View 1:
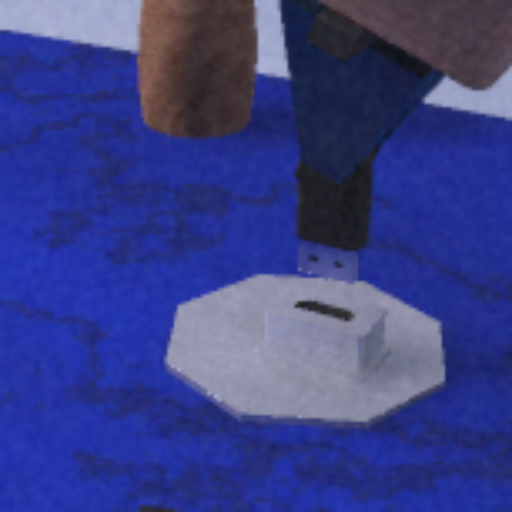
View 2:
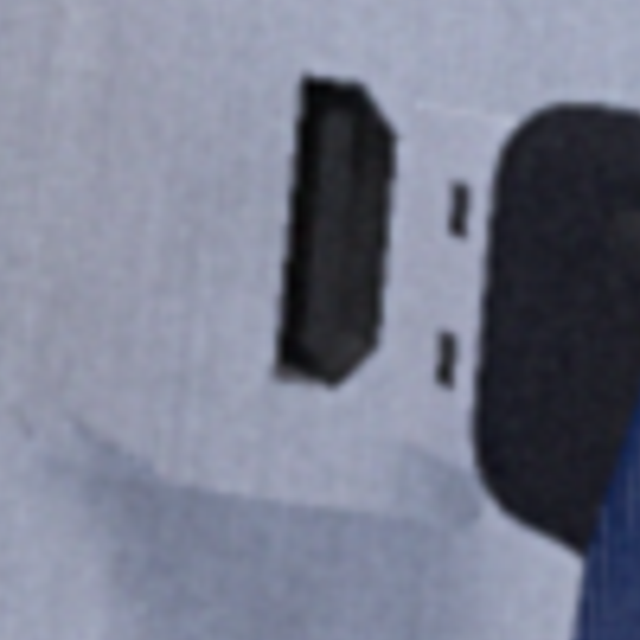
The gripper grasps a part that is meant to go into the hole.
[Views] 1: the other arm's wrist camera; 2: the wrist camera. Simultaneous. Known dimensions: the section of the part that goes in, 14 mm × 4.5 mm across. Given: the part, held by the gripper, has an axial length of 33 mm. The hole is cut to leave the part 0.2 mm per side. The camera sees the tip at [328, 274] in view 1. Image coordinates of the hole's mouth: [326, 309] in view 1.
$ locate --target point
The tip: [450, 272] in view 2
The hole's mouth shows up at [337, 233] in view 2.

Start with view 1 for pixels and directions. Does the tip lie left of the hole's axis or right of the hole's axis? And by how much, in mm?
0.0 mm

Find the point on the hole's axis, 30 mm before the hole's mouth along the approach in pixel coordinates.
[334, 193]

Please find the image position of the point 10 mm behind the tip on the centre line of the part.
[331, 235]

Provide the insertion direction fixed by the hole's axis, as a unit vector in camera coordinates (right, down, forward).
[-0.01, 0.91, 0.42]

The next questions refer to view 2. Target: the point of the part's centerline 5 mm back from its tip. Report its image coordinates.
[517, 296]

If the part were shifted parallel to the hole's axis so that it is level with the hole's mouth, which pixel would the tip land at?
[337, 233]

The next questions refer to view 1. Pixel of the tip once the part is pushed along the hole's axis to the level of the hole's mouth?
[326, 309]

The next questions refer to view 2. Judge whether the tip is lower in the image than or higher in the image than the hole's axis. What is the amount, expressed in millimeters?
0.0 mm

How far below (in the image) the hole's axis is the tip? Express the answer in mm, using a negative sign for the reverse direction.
0.0
